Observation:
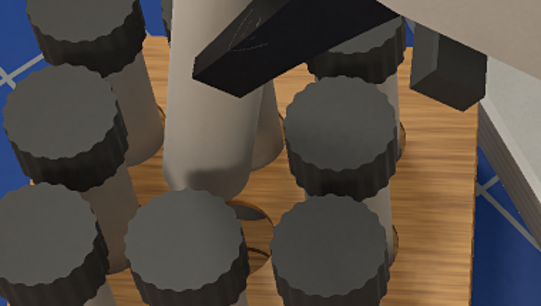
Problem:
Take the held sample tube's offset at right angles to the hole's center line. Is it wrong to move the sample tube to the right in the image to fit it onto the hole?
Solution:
No
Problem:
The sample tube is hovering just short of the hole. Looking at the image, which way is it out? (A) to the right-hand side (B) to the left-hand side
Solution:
B
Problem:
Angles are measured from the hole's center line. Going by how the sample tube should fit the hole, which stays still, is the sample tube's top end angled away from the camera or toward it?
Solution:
The top end is angled 3 degrees toward the camera.
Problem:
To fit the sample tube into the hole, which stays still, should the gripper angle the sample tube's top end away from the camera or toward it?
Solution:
Angle the top end 3 degrees away from the camera.
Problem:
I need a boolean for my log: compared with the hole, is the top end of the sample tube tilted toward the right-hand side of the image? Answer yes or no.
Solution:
yes
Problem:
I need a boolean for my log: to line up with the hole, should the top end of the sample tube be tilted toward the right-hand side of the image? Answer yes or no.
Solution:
no
